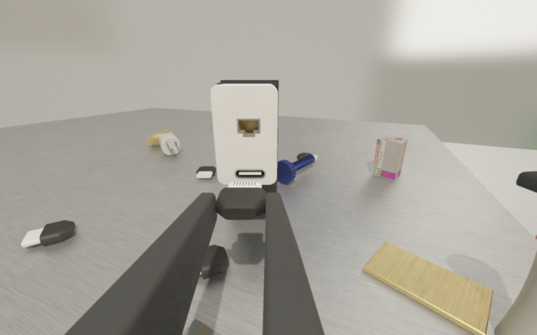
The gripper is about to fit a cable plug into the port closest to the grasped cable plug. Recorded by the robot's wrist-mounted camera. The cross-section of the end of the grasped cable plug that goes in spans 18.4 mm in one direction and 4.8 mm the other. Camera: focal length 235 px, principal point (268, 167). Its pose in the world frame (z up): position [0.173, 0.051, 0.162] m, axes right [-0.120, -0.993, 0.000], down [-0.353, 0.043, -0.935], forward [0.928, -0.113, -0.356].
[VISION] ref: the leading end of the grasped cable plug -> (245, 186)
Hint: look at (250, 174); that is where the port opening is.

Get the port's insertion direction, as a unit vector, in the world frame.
[0.99, -0.12, 0.00]
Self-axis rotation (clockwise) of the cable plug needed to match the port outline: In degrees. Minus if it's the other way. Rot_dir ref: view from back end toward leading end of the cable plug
0
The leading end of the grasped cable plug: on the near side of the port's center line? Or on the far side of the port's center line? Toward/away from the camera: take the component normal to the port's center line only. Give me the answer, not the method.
near side
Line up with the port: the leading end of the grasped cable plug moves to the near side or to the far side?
far side
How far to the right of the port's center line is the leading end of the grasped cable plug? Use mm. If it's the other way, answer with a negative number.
-1.5
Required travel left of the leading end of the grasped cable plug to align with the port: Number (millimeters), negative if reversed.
-1.5
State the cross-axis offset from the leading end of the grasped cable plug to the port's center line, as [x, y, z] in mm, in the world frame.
[-0.1, -0.7, -4.1]
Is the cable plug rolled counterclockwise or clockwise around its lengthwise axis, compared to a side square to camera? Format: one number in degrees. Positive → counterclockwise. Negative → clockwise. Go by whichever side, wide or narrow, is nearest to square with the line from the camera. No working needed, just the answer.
13
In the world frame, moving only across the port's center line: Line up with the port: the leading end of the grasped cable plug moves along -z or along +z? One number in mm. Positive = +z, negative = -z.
-4.1
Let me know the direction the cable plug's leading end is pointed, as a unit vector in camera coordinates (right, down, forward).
[0.00, -0.36, 0.93]
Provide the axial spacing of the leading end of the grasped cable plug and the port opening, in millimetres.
27.1 mm
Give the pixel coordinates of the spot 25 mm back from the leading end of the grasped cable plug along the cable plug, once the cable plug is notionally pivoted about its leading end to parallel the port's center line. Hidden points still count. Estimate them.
(239, 209)
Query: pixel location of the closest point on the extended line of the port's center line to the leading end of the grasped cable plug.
(246, 192)
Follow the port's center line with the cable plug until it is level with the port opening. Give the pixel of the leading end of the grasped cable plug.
(248, 168)
